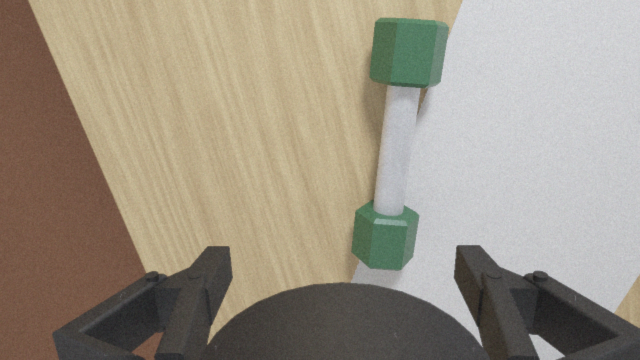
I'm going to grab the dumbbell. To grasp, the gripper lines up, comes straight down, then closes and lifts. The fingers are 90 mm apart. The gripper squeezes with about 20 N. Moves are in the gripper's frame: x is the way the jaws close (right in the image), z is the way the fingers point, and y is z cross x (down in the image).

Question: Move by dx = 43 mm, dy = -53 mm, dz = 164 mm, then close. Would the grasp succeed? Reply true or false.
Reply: false

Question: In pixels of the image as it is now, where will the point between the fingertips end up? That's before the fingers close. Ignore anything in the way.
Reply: [399, 81]
